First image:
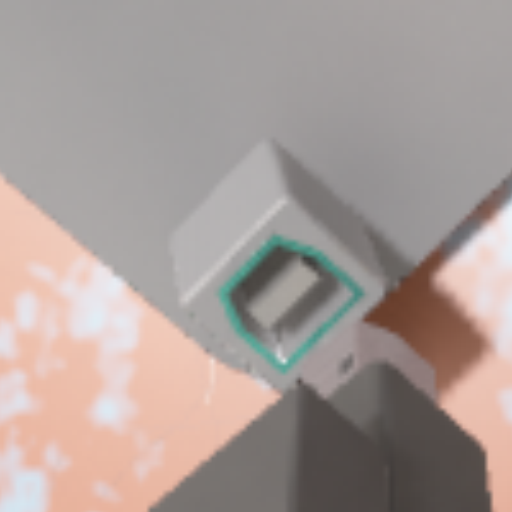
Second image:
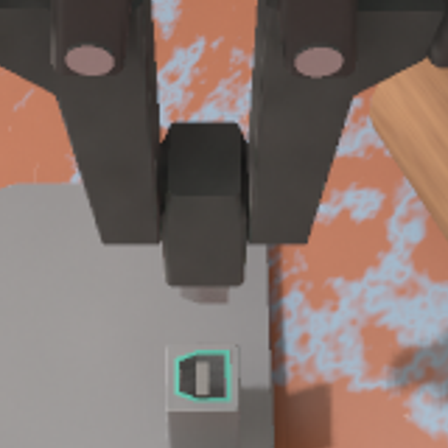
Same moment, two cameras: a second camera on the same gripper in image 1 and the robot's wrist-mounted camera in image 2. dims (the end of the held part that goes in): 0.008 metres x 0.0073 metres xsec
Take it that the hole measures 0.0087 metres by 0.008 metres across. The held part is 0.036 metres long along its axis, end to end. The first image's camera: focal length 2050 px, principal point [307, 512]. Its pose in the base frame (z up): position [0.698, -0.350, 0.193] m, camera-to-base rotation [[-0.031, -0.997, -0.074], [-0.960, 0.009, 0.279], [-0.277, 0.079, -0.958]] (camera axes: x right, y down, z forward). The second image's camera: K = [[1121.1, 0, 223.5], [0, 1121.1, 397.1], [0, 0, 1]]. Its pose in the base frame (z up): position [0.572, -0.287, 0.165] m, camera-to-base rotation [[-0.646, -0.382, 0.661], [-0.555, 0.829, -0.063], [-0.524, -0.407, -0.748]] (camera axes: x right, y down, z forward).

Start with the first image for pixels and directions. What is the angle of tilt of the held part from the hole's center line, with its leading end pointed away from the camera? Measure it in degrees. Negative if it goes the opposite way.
-5.2
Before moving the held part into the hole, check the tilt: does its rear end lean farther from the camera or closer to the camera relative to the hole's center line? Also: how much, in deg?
farther, 5.2°
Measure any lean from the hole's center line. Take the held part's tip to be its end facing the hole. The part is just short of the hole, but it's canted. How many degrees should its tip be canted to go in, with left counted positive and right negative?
+8.1°
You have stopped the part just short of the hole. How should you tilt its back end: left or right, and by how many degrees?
Right, 8.1°
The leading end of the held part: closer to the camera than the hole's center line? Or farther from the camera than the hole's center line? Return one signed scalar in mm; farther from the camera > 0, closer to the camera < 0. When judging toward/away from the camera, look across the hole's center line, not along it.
-1.7
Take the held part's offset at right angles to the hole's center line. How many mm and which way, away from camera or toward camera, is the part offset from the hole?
1.7 mm toward the camera.
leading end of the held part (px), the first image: [362, 370]
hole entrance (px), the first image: [285, 299]
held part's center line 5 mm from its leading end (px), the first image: [363, 405]
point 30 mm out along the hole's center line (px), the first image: [328, 452]
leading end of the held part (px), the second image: [204, 281]
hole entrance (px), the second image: [202, 376]
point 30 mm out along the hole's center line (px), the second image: [200, 274]
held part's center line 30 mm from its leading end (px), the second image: [204, 183]
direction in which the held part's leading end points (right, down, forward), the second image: [-0.02, 0.33, 0.94]
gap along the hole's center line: 21.9 mm
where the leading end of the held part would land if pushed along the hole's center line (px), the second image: [205, 353]
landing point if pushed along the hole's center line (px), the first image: [327, 266]
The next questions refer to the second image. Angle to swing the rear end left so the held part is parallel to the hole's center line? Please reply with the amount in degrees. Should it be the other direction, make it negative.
0.4
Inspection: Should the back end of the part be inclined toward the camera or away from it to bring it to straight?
The back end should be inclined 9.6° away from the camera.
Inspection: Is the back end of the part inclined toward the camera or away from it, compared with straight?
The back end is inclined 9.6° toward the camera.
